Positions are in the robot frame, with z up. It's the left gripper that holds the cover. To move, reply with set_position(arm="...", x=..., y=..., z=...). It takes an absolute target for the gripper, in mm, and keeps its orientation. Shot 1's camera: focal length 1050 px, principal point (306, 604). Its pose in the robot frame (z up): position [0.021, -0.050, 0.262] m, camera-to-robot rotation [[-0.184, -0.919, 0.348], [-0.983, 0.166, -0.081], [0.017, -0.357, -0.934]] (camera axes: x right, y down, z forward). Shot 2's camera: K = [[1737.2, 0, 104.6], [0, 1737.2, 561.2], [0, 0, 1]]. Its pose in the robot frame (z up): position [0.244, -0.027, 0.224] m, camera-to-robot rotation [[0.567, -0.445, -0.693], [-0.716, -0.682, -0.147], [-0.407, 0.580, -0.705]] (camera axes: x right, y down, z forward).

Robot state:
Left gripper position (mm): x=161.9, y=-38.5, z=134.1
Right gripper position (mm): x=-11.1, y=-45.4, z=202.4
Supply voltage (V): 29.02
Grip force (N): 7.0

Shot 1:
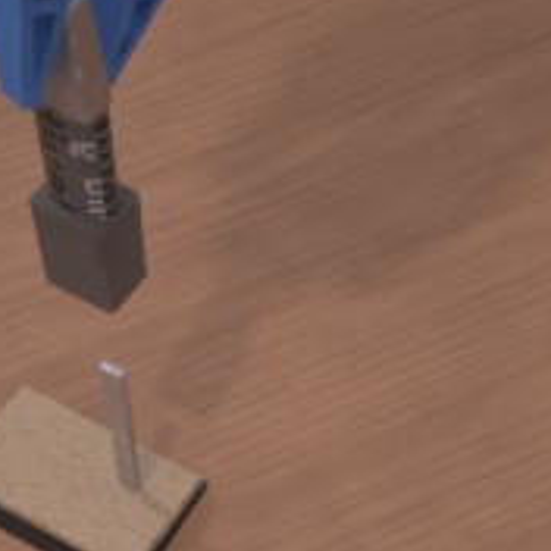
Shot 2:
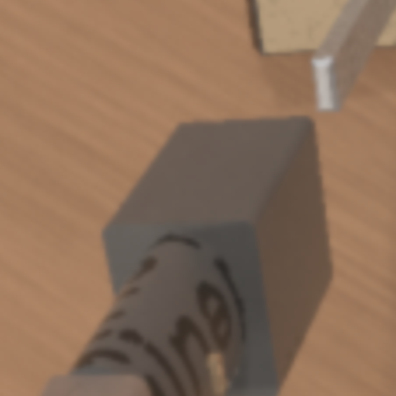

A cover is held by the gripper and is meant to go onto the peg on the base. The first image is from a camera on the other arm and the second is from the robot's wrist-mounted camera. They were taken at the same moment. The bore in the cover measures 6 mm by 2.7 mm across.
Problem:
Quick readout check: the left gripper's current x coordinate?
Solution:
161.9
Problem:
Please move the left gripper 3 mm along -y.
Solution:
set_position(arm="left", x=161.9, y=-41.5, z=134.1)
